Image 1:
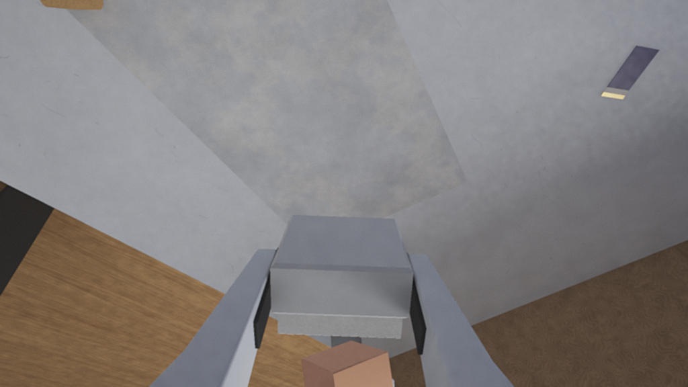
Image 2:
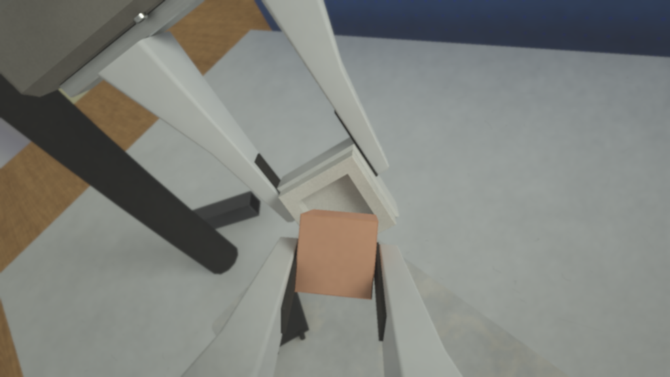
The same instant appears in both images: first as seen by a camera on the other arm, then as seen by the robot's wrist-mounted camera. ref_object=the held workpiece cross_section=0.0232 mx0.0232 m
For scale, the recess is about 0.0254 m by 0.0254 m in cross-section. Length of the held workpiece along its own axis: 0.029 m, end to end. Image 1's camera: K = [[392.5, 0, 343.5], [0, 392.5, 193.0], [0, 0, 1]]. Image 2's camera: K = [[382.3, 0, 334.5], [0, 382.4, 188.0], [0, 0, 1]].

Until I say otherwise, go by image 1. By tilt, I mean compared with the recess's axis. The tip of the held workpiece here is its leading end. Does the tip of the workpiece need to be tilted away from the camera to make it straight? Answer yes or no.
no

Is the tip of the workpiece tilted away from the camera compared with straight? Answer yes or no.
yes

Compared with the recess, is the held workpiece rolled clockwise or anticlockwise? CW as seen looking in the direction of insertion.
clockwise

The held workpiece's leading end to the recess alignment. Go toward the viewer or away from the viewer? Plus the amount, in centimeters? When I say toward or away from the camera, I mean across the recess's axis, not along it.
toward, 0.20 cm

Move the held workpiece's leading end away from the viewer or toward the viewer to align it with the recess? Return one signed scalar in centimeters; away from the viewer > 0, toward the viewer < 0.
-0.20

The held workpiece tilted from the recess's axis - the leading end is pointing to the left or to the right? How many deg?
left, 10.7°

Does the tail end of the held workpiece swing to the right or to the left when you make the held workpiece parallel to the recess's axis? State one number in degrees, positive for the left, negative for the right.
10.7

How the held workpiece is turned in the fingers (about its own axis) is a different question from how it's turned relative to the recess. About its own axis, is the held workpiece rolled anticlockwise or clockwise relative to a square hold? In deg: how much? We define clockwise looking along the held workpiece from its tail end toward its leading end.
clockwise, 0.8°
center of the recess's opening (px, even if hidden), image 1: (340, 301)
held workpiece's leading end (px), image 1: (343, 354)
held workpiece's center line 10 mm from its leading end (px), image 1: (347, 382)
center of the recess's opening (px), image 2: (337, 211)
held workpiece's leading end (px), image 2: (341, 243)
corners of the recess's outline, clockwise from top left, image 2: (296, 202), (347, 173), (378, 220), (328, 246)
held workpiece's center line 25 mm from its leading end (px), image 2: (336, 254)
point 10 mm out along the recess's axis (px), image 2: (336, 223)
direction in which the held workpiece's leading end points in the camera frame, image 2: [0.08, 0.00, 1.00]
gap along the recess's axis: 2.35 cm
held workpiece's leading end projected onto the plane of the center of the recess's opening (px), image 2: (343, 213)
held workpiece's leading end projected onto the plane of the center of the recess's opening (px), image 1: (345, 298)

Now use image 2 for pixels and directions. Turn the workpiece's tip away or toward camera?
toward

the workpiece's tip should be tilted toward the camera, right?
yes
